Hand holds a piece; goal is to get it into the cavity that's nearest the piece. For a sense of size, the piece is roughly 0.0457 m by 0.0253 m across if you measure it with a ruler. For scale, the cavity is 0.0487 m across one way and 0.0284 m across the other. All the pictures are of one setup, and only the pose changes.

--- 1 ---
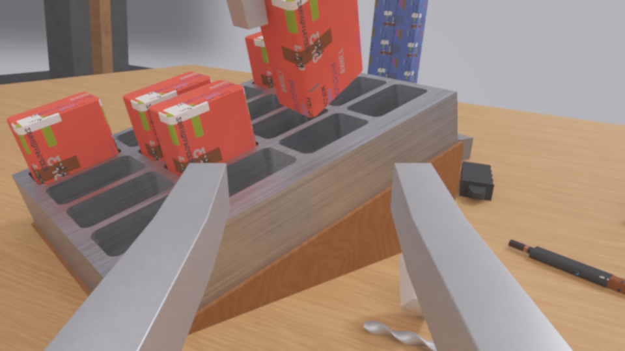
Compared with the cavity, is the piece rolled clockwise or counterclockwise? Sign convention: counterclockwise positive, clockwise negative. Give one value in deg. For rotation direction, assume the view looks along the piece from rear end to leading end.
7
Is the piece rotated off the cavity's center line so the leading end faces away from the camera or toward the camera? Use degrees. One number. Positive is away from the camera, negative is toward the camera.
21
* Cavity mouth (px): (323,131)
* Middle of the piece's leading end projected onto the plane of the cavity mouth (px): (327,131)

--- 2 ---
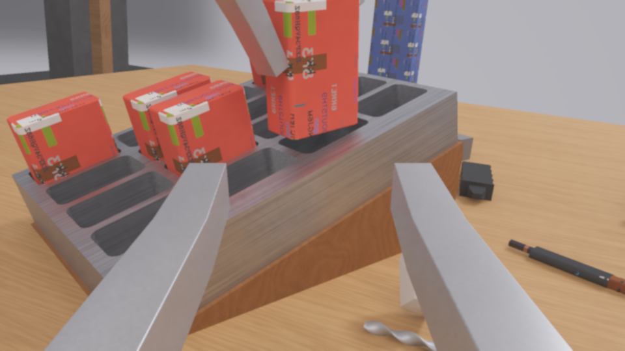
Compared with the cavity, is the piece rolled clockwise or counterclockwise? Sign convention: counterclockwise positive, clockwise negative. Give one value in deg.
-3
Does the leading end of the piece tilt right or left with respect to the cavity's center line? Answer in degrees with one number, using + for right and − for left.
-8
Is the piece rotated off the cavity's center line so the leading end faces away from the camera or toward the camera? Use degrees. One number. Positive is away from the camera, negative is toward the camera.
-6
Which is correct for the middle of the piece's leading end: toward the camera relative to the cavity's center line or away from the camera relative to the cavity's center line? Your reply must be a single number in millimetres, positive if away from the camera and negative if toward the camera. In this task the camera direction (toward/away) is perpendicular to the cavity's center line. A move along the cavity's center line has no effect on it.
-4.6
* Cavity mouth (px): (323,131)
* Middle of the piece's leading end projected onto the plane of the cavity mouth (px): (315,136)

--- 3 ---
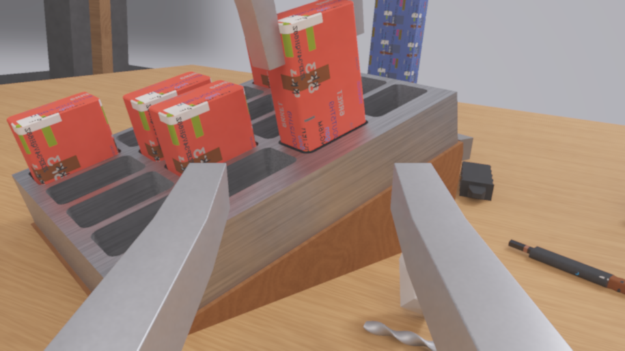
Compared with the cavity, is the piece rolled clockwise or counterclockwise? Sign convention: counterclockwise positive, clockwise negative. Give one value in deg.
0
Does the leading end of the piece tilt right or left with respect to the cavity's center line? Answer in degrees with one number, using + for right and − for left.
0
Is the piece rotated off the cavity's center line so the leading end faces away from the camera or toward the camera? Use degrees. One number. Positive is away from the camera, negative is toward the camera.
0
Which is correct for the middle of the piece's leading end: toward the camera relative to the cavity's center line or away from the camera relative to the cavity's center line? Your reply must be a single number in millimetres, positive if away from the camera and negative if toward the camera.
0.0
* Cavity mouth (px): (323,131)
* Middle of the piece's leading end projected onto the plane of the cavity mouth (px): (323,131)

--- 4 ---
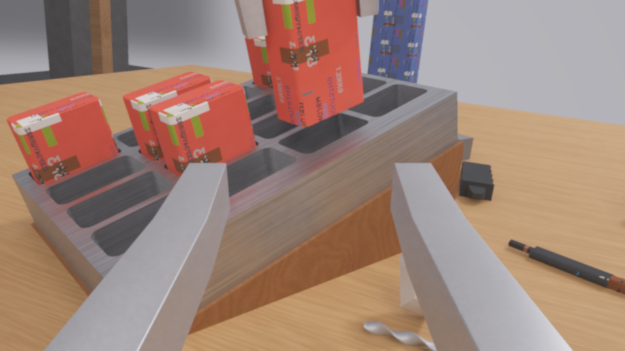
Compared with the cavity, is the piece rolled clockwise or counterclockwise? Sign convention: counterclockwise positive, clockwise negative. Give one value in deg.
0
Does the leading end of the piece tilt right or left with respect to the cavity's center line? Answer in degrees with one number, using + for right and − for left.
-1
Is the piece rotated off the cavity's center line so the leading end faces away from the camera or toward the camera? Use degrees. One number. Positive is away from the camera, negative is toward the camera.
-1
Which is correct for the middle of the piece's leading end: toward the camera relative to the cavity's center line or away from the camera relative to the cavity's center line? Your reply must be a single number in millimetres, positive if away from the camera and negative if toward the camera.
4.2
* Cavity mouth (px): (323,131)
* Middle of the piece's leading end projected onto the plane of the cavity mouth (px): (324,128)

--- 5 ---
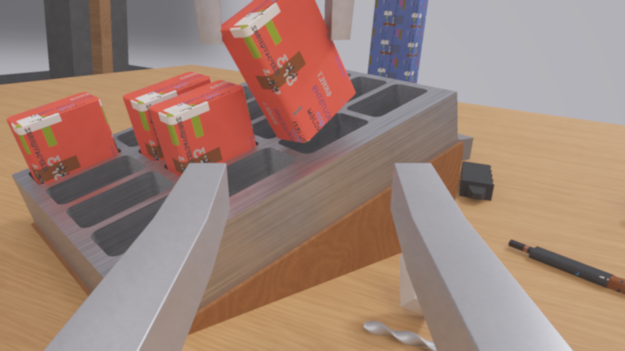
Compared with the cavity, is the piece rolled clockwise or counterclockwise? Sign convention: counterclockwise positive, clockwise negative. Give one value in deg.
4
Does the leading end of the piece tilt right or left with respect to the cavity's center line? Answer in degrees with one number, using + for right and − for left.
16
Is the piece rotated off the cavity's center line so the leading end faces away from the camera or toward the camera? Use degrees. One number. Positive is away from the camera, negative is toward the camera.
6
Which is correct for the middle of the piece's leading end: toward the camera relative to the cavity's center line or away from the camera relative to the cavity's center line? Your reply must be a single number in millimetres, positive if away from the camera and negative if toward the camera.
-1.8
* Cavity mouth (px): (323,131)
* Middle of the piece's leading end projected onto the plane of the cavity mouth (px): (319,133)

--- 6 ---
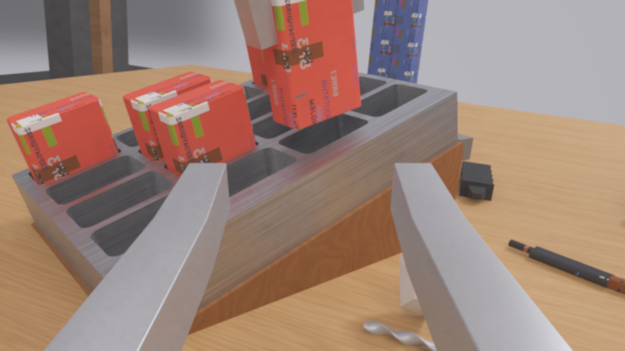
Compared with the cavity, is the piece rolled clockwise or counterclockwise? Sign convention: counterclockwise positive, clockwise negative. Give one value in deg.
-4
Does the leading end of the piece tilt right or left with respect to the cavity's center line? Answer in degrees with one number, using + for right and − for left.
-1
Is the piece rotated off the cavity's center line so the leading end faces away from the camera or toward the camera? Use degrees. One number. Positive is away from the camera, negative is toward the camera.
-3
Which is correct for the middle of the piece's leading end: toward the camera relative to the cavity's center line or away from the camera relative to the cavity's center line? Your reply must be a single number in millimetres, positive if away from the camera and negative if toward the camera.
2.4
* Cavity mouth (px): (323,131)
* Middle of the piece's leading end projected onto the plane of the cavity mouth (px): (320,130)

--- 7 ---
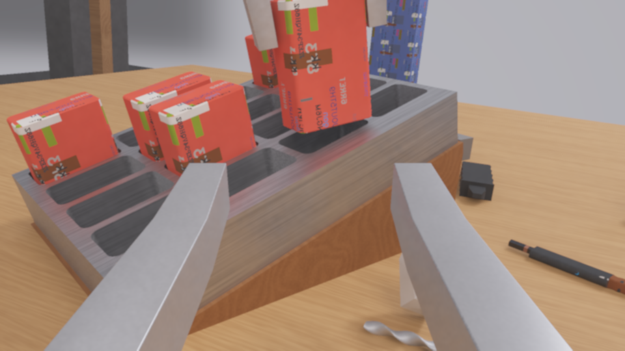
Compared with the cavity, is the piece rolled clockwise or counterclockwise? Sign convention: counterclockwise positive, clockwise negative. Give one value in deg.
-12
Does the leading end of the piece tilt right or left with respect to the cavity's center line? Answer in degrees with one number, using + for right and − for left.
-3
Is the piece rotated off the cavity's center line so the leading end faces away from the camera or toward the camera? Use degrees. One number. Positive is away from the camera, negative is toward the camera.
-8
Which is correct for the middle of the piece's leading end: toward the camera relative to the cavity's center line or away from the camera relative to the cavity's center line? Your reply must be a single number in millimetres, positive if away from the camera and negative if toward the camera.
2.8
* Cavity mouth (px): (323,131)
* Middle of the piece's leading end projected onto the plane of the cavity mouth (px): (328,129)

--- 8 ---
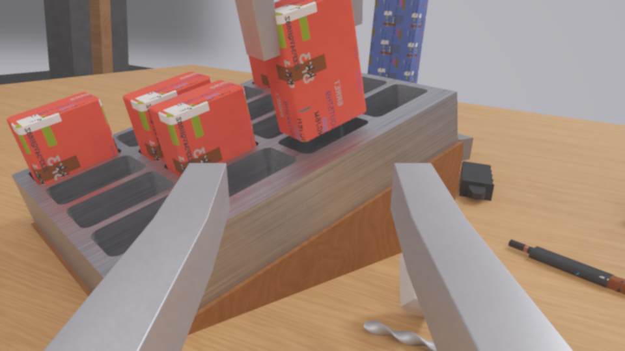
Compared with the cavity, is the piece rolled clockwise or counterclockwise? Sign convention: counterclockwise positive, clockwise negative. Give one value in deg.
-4
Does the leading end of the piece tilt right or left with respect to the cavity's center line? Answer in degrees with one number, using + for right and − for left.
2
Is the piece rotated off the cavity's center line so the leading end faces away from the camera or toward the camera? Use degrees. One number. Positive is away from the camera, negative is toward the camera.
2
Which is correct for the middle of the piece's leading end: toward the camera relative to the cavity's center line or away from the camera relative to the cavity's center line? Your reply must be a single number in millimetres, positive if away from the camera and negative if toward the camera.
1.3
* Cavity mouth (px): (323,131)
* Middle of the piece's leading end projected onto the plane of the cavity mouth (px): (324,130)
